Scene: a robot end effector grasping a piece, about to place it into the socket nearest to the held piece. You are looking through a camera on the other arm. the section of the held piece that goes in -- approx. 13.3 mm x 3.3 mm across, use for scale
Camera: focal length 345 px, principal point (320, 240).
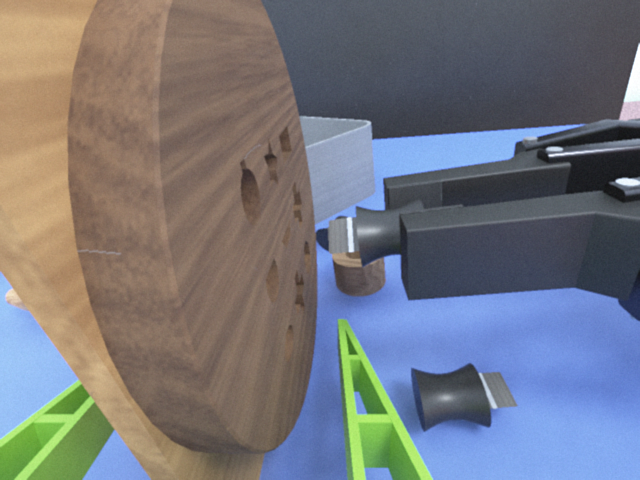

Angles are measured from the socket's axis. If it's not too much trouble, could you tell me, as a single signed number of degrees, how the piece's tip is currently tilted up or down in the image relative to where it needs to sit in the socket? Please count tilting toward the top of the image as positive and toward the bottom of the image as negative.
-2°

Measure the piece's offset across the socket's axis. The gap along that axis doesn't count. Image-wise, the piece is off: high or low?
Low
